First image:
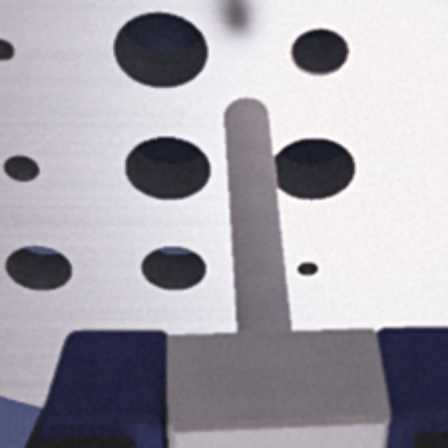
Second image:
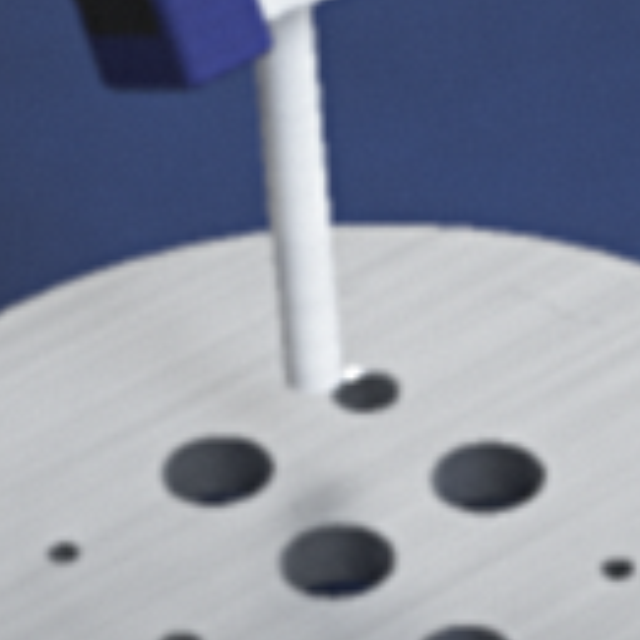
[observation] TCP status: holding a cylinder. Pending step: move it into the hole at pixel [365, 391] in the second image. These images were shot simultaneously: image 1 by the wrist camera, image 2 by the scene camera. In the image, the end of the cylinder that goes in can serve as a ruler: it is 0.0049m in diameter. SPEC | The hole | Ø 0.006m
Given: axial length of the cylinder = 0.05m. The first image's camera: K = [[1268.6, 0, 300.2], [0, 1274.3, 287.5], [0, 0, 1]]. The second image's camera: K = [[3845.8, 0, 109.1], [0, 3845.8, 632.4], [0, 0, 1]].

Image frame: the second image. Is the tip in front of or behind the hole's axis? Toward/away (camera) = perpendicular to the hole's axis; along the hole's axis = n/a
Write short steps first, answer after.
The second image: tip at (313, 378), hole at (365, 391)
The first image: tip at (246, 116), hole at (319, 52)
Let g be the gap along the axis, d the offset away from the second image's camera, and s the offset to the right in the second image
s ≈ -4.6 mm
In the second image it looks 1.4 mm out along the axis: 0.8 g + 0.61 d + 0.01 s = 1.4
In the first image it looks 6.0 mm out along the axis: 0.61 g - 0.59 d + 0.53 s = 6.0
Solving: g = 7.1 mm, d = -7.0 mm
=> In front
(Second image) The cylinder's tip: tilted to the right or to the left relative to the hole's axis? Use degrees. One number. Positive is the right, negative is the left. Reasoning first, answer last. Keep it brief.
Tip at (313, 378)
30 mm back along its center line: (285, 71)
If it were straight, that would be at (292, 89)
The difference has a component of 6.3 px to the left
At about 12.06 px/mm, that's 6.3 / 12.06 = 0.5 mm
Its back end leans asin(0.5 / 30) = 1° that way, so its tip points to the right
=> 1
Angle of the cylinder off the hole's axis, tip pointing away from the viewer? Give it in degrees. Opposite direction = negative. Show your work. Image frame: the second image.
If it were straight, the cylinder would be seen about 53° from end-on
It's seen about 59° from end-on
Its back end leans 59 - 53 = 6° away from the viewer, so its tip points toward the viewer
=> -6
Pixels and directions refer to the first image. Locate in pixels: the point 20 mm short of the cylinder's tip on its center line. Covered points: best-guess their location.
(256, 240)
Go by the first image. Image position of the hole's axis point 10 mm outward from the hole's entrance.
(323, 113)
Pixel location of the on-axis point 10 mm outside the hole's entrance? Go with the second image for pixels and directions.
(360, 301)
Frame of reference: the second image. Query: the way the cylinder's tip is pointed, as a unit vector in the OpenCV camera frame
[0.11, 0.82, 0.57]
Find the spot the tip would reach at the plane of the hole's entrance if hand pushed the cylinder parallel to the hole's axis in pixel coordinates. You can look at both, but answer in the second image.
(317, 442)
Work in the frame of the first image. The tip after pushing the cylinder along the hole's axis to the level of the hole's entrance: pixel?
(246, 73)
